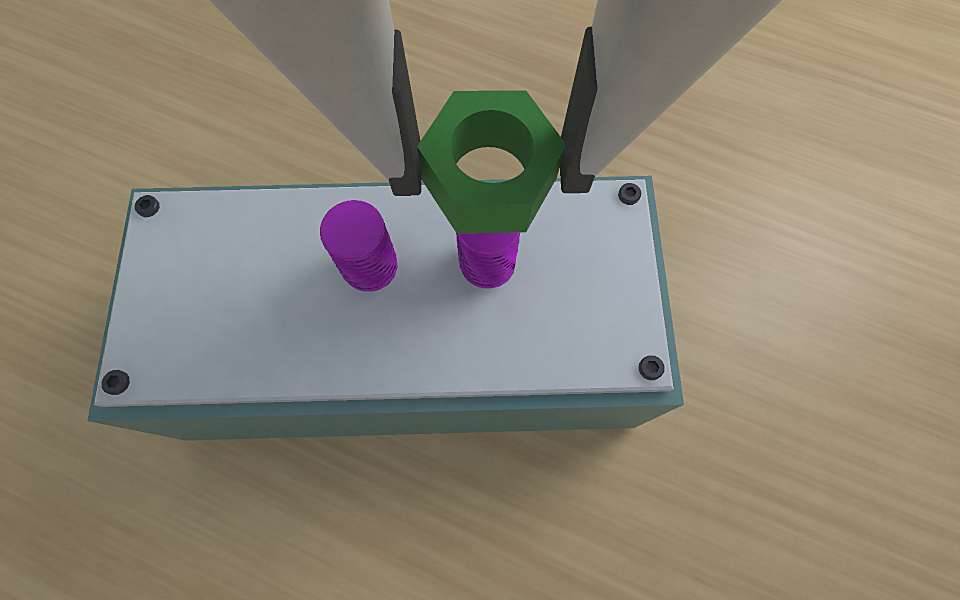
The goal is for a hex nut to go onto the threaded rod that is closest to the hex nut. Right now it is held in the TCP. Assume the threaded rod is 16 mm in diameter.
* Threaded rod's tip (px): [488, 224]
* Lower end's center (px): [489, 179]
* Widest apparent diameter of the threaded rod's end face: 60 px
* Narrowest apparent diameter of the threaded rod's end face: 54 px
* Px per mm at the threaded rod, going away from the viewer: 3.8
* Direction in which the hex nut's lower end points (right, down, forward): [-0.03, 0.30, 0.95]
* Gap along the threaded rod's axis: 13.4 mm
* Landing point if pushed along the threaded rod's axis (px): [488, 208]
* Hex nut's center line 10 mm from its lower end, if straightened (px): [489, 154]
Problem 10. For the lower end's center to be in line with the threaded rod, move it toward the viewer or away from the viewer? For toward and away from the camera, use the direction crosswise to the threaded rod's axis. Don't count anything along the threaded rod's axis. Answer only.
Toward
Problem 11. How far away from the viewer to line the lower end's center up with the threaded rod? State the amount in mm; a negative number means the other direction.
-4.1
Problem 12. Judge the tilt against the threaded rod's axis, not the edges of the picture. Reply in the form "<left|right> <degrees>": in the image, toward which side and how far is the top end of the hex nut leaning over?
right 1.7
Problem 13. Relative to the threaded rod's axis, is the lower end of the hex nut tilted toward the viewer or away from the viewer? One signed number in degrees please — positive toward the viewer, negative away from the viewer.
-1.5
